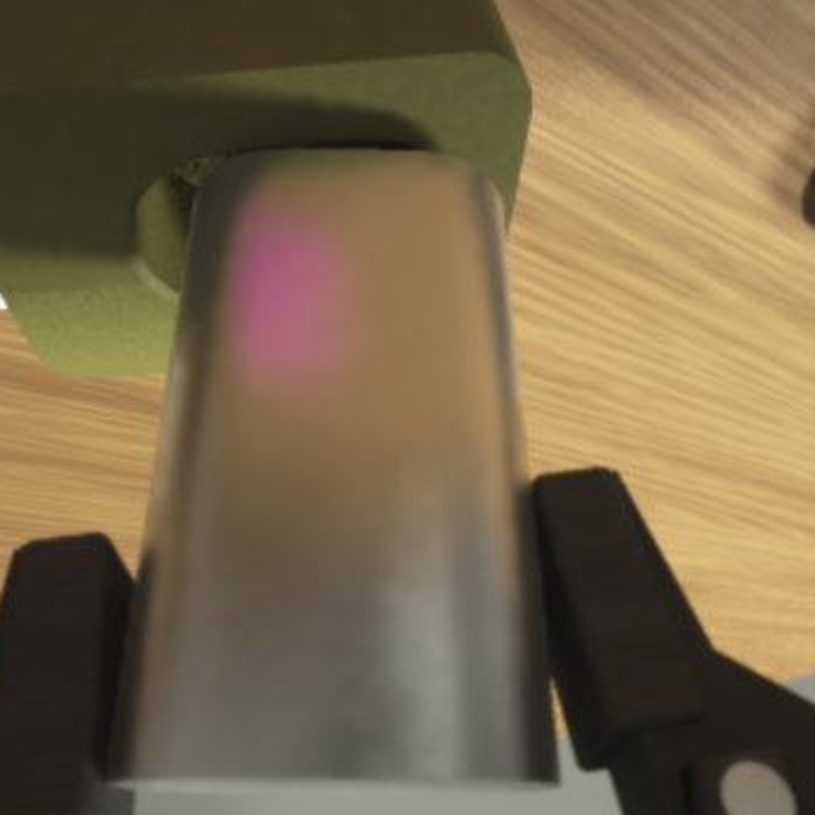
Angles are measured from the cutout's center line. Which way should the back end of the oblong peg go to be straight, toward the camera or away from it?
Toward the camera, by 4.1°.

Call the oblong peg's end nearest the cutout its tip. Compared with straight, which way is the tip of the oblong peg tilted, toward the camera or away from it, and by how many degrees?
Toward the camera, 4.1°

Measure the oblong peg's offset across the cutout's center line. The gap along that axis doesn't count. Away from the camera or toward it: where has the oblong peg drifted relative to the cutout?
Toward it

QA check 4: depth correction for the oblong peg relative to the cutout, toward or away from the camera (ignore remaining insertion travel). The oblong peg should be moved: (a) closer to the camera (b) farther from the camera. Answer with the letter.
b

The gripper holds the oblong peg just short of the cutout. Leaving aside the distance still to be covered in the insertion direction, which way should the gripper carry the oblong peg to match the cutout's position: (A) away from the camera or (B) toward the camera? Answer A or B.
A

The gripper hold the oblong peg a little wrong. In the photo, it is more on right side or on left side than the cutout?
Right side

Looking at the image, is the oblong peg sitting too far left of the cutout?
No

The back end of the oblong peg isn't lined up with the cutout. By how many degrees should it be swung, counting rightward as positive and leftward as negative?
+8.6°

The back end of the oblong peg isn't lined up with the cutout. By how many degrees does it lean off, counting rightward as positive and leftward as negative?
-8.6°
